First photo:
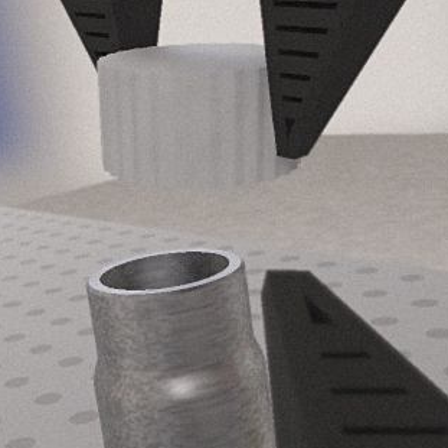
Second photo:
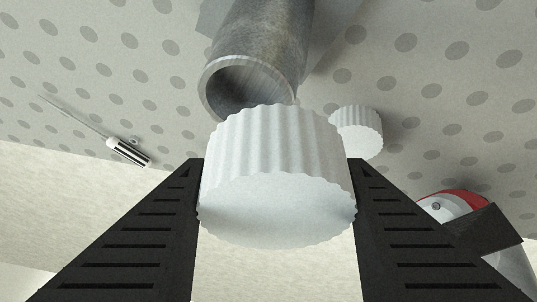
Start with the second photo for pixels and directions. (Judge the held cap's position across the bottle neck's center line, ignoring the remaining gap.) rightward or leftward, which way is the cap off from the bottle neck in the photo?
rightward
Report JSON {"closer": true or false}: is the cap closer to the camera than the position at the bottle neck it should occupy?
{"closer": true}
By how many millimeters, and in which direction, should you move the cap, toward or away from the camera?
5 mm away from the camera
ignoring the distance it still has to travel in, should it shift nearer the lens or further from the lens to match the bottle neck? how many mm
further from the lens, 5 mm
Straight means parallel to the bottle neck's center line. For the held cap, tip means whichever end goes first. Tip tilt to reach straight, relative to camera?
2° toward the camera.
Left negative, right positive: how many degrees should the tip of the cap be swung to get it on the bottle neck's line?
9°
